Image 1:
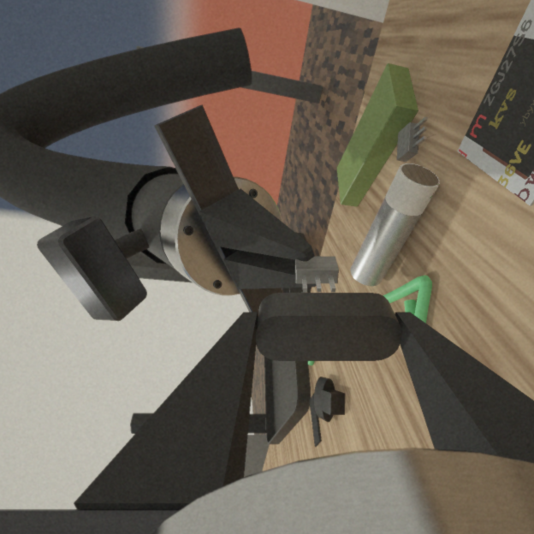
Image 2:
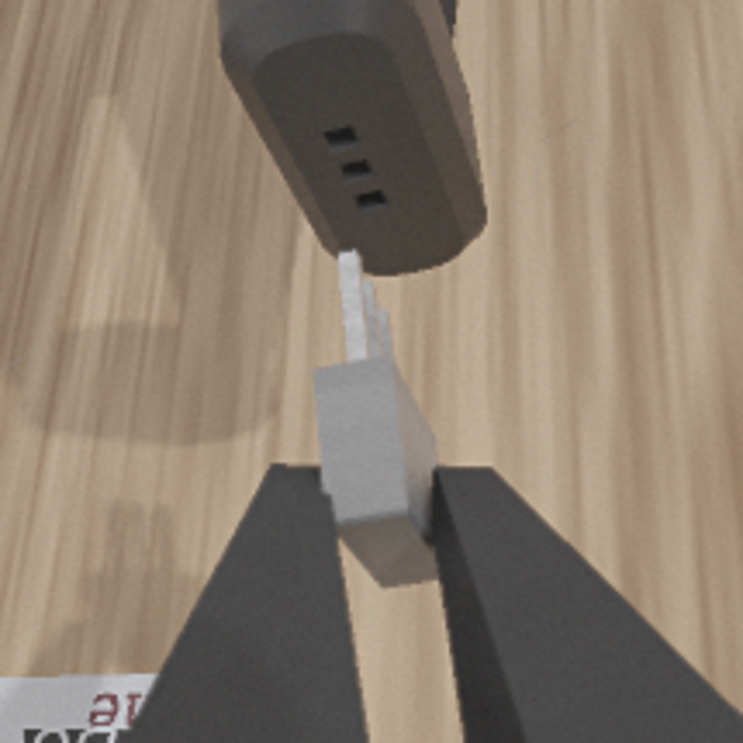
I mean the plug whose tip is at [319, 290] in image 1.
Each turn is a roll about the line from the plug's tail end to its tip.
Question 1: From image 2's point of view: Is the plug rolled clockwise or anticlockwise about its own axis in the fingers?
anticlockwise
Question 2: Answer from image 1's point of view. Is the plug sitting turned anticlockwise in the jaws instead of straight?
no
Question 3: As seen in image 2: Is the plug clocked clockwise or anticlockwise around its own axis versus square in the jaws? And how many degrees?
20° anticlockwise
